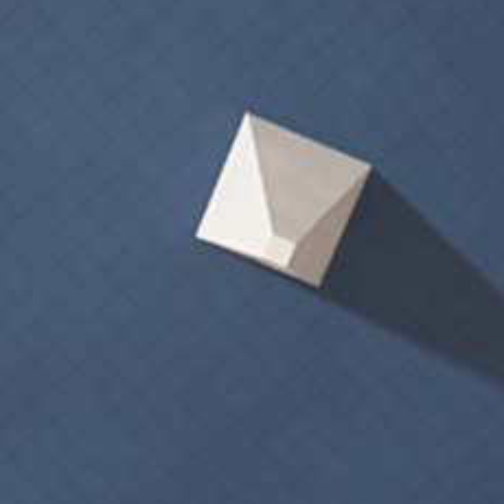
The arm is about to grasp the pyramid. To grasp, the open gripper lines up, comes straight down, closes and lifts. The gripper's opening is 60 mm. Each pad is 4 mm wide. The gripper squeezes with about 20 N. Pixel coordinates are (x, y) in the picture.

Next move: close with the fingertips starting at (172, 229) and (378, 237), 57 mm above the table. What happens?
It's held firmly, and lifts cleanly.
